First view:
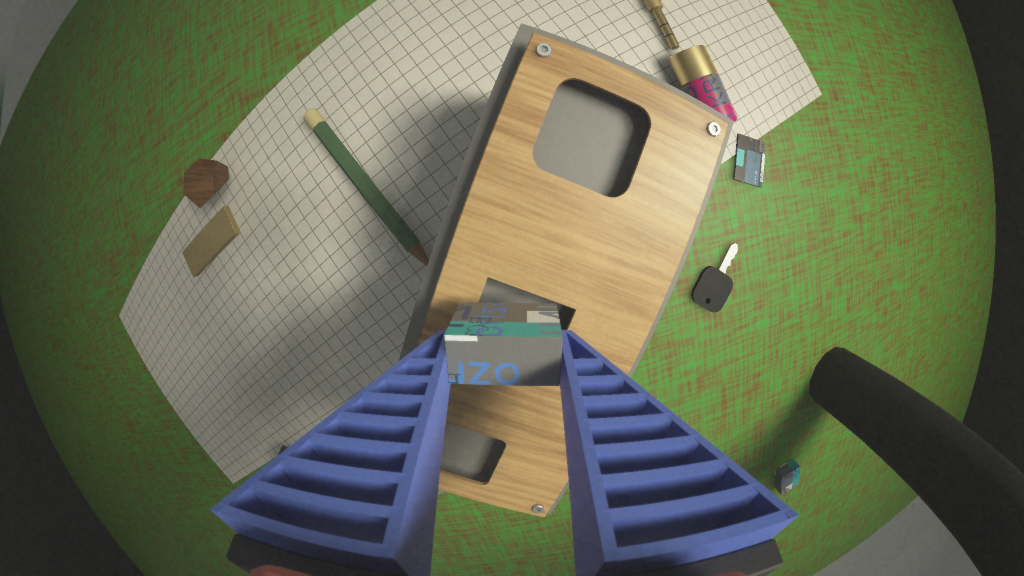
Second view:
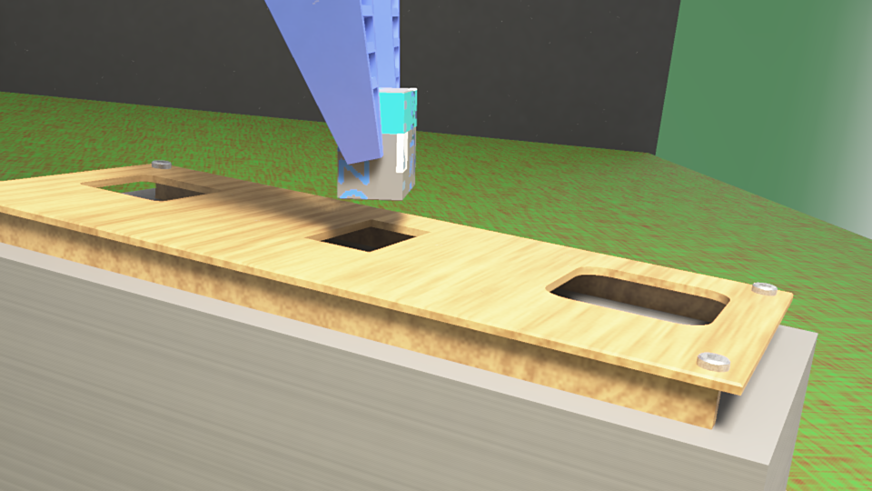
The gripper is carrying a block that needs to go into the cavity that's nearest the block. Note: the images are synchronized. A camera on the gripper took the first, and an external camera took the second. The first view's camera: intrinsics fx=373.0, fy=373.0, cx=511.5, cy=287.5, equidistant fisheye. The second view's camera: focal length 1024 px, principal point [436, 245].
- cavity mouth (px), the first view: [523, 316]
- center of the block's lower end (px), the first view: [507, 324]
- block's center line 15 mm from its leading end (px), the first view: [505, 347]
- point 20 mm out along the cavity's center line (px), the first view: [525, 338]
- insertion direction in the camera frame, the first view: [0.01, -0.23, 0.97]
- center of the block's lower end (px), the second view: [378, 191]
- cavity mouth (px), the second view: [370, 234]
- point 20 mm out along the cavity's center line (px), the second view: [379, 144]
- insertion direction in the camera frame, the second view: [-0.12, 0.97, 0.22]
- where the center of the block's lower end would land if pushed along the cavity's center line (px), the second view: [374, 230]
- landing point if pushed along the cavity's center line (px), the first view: [508, 315]
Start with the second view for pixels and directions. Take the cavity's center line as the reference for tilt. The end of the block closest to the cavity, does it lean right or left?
It leans right.
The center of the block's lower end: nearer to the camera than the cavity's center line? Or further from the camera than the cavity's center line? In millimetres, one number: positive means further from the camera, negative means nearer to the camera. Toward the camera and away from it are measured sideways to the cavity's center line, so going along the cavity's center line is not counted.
4.8
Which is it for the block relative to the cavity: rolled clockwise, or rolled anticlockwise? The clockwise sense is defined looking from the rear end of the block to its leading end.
anticlockwise
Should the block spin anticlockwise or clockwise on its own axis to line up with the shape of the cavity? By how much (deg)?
clockwise, 21 degrees
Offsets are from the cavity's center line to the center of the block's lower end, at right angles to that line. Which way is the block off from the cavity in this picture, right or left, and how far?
Right, 0.7 mm
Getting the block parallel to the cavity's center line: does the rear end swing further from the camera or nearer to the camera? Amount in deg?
nearer, 3 degrees
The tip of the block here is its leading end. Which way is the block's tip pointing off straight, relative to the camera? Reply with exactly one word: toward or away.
toward
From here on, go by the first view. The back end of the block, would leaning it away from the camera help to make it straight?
No
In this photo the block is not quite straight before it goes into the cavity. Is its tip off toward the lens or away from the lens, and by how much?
Toward the lens, 5°
